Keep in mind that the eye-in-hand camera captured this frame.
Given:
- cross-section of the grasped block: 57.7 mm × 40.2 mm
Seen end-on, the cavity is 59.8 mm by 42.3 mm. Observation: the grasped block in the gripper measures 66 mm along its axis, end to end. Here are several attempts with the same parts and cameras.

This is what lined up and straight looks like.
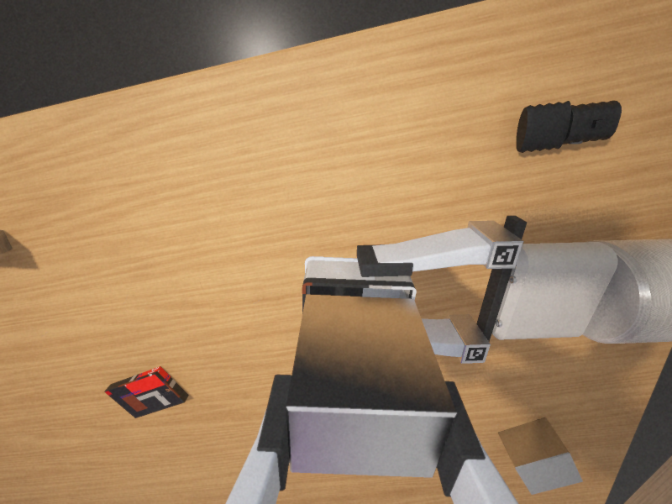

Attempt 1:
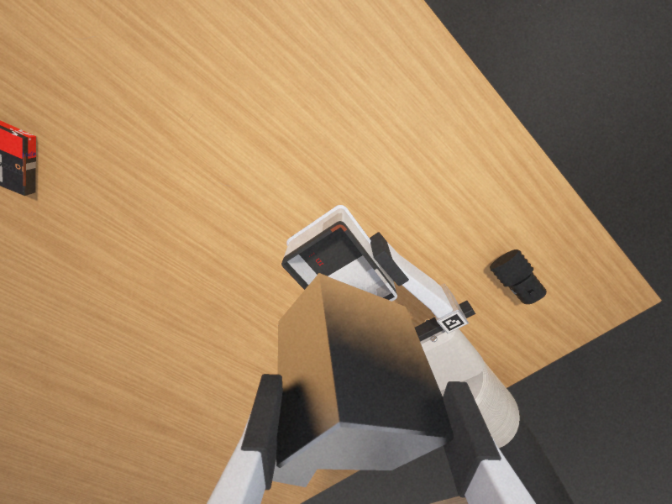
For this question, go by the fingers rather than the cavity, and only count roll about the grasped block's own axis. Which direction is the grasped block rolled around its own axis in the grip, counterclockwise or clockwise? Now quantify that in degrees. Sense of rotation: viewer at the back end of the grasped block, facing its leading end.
clockwise, 33°
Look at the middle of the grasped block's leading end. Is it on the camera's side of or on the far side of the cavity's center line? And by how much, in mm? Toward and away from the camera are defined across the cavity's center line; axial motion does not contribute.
far side, 3.1 mm
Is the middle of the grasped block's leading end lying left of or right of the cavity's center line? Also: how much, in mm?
right, 1.5 mm
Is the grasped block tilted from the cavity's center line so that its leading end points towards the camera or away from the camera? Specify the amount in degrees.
towards, 11°
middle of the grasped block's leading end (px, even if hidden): (343, 312)
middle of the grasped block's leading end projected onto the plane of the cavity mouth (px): (343, 285)

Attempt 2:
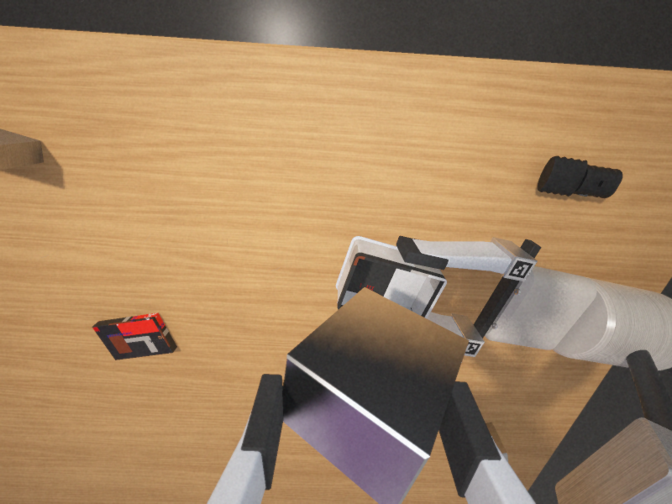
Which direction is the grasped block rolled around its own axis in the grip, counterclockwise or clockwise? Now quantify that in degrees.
clockwise, 9°
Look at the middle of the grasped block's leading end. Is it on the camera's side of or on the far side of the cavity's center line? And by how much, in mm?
camera's side, 0.7 mm
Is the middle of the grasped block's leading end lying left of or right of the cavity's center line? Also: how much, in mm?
right, 0.2 mm
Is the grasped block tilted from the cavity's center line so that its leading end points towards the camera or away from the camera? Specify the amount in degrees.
away, 15°
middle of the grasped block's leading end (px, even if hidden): (402, 338)
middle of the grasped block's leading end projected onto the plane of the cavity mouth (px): (390, 294)

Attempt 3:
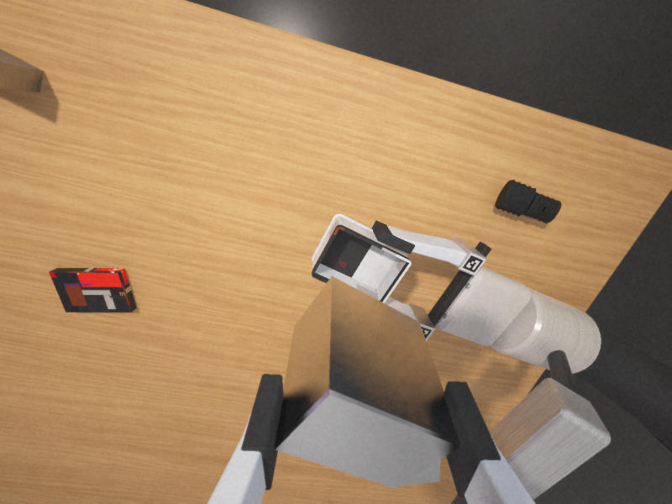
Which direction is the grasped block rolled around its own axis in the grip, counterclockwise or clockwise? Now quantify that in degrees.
clockwise, 30°
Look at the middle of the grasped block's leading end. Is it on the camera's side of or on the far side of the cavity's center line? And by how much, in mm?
far side, 0.8 mm
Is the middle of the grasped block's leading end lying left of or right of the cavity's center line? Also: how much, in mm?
left, 8.7 mm
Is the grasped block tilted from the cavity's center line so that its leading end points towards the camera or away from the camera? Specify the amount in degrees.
towards, 5°
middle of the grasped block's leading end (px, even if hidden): (356, 322)
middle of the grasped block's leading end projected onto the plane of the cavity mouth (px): (349, 272)

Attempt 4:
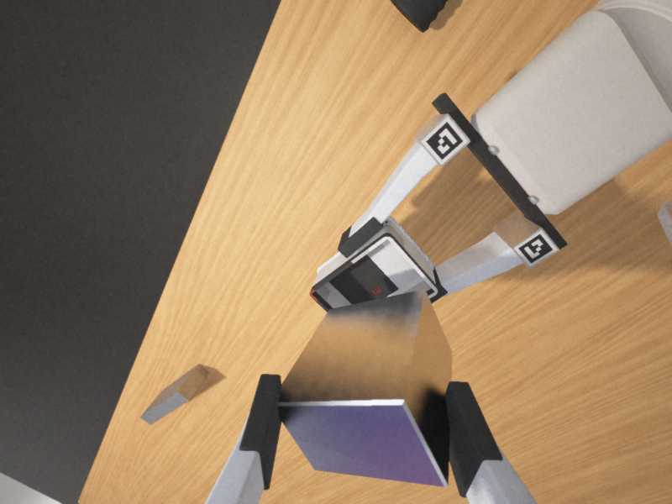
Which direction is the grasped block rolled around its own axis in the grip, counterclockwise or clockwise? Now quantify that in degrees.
counterclockwise, 30°
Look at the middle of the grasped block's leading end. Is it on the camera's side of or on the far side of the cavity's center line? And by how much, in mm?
far side, 12.2 mm
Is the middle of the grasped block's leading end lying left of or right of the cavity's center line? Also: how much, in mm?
right, 11.3 mm
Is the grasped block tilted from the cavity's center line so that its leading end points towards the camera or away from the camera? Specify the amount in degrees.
0°
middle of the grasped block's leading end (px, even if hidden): (387, 328)
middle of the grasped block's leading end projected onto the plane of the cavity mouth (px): (388, 311)

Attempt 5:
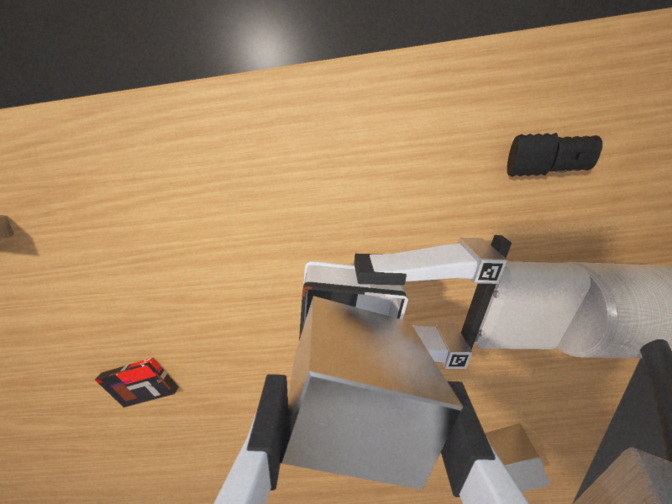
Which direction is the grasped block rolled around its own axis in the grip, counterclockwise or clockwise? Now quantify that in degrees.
clockwise, 15°
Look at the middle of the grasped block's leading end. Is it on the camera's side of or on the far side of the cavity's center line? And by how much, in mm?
camera's side, 0.1 mm
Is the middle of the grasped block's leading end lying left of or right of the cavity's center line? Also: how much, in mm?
left, 0.3 mm
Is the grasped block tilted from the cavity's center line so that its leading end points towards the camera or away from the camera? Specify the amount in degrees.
away, 13°
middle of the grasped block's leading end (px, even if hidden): (351, 338)
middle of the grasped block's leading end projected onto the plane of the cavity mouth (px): (350, 321)

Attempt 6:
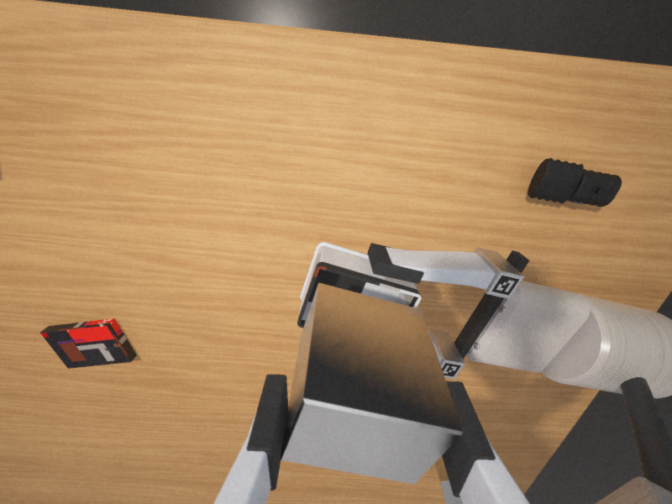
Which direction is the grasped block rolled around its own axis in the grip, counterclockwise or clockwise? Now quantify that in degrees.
clockwise, 15°
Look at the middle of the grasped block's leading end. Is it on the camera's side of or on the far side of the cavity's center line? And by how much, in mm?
camera's side, 0.2 mm
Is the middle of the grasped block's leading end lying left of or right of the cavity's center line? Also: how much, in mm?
right, 0.2 mm
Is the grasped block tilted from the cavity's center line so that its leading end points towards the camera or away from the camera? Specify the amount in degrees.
towards, 2°
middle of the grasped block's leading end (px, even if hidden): (358, 322)
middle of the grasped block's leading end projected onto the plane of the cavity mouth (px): (357, 311)

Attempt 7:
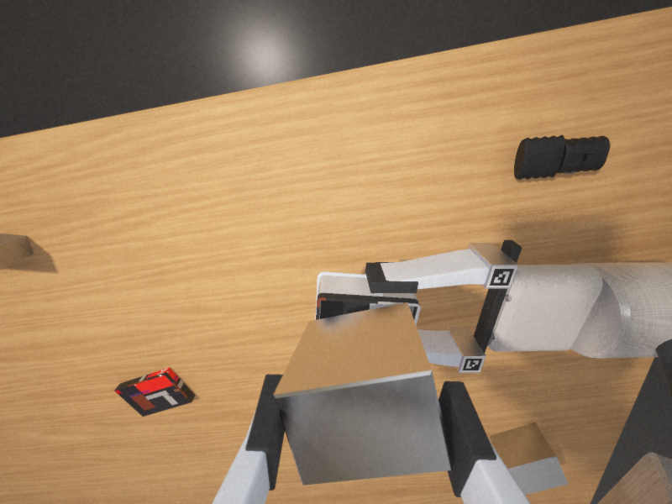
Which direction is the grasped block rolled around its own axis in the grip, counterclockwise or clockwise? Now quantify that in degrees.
counterclockwise, 17°
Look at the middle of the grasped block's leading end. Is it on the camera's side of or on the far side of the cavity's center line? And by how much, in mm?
camera's side, 4.7 mm
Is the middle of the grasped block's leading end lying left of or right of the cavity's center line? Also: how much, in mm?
left, 0.9 mm
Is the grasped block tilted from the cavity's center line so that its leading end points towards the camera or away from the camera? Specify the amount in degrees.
away, 17°
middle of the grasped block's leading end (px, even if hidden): (365, 343)
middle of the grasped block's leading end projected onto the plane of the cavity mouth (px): (363, 324)
